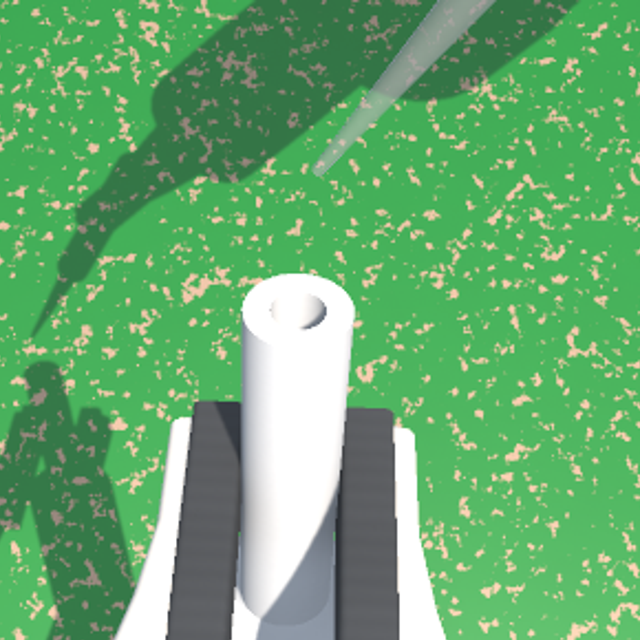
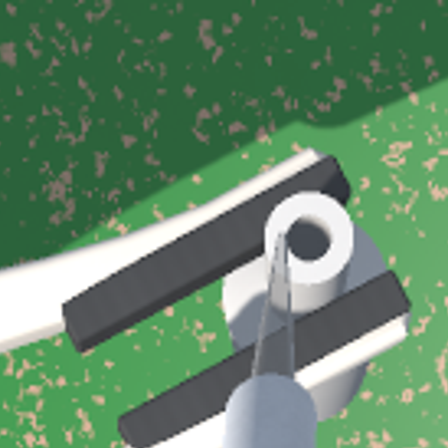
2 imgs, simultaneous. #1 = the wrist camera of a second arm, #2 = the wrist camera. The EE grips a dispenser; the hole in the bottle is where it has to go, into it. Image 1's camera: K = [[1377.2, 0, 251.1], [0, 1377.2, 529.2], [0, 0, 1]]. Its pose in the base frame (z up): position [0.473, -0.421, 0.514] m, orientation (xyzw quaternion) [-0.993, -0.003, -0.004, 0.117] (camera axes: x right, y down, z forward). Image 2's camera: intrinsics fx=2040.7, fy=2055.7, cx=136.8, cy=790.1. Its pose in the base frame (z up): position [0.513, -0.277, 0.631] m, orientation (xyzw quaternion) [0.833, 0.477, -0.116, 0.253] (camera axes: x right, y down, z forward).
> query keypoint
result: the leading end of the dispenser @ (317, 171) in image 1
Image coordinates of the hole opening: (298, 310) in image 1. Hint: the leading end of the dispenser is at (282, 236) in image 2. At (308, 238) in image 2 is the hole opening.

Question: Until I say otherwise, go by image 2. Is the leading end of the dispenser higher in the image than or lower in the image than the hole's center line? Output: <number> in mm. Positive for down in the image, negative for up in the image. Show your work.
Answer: Tip at (282, 236), hole at (308, 238)
Gap along the axis ≈ 19.7 mm
Pushed straight in, it lands at (282, 262)
Its miss has a component of 24.1 px down in the image
Scale that way ≈ 8.29 px/mm
Offset = 24.1 / 8.29 = 2.9 mm
Answer: +2.9
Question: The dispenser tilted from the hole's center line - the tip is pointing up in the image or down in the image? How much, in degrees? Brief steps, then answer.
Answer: Tip at (282, 236)
50 mm back along its center line: (269, 434)
If it were straight, that would be at (279, 143)
The difference has a component of 280.5 px down in the image
At about 11.08 px/mm, that's 280.5 / 11.08 = 25.3 mm
Its tail end leans asin(25.3 / 50) = 30° that way, so its tip points up in the image
Answer: 30° up
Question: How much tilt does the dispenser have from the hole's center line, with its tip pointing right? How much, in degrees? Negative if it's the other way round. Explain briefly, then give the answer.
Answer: Tip at (282, 236)
50 mm back along its center line: (269, 434)
If it were straight, that would be at (279, 143)
The difference has a component of 8.7 px left
At about 10.81 px/mm, that's 8.7 / 10.81 = 0.8 mm
Its tail end leans asin(0.8 / 50) = 1° that way, so its tip points right
Answer: +1
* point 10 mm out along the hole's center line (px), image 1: (302, 229)
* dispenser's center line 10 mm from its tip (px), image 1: (376, 102)
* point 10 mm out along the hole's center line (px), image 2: (309, 224)
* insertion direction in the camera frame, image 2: [0.07, -0.10, 0.99]
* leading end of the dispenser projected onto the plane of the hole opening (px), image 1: (307, 340)
